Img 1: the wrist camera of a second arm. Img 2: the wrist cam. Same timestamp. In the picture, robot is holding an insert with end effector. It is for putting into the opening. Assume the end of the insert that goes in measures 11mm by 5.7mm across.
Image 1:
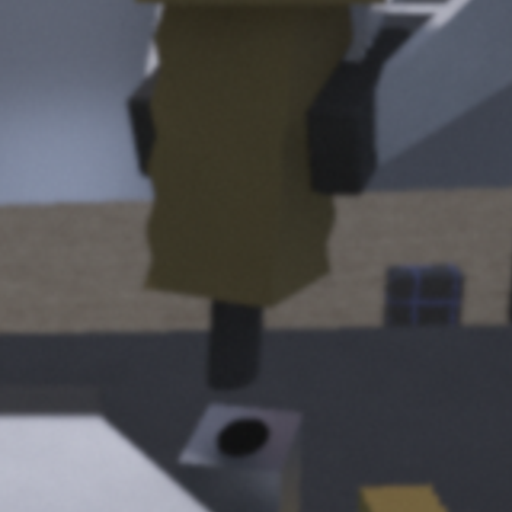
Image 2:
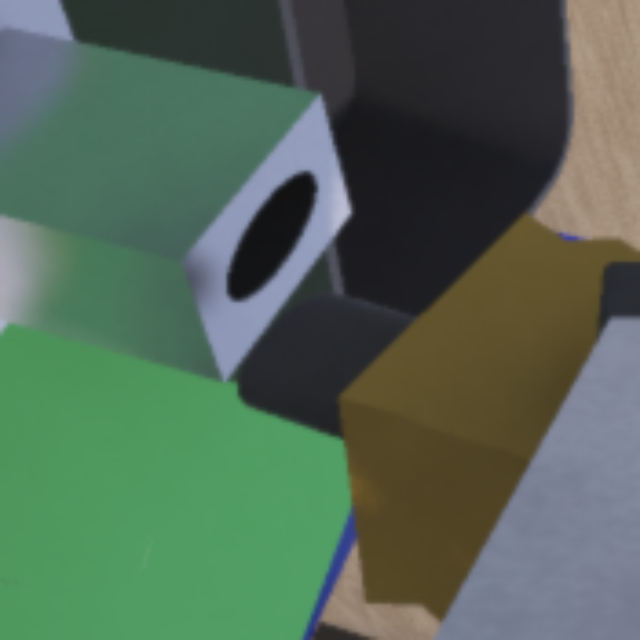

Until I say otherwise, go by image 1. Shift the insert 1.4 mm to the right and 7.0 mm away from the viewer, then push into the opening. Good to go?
Not yet. That move goes the wrong way. Swing the insert's back end 3° to the left and 4° toward the viewer, pivoting on its tip. Twist it 11° anticlockwise, as seen from its back end. Shift the insert 1.4 mm to the right and 7.0 mm toward the viewer. Then slide it straight in.
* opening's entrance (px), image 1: [243, 436]
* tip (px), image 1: [232, 378]
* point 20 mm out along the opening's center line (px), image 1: [246, 277]
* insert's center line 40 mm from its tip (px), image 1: [256, 43]
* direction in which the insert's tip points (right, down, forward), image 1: [0.00, 0.94, 0.35]
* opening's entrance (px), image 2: [273, 234]
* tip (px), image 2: [288, 346]
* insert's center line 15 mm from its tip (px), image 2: [481, 409]
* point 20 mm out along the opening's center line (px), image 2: [535, 299]
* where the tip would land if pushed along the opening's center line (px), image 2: [229, 330]
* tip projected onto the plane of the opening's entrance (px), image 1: [232, 412]
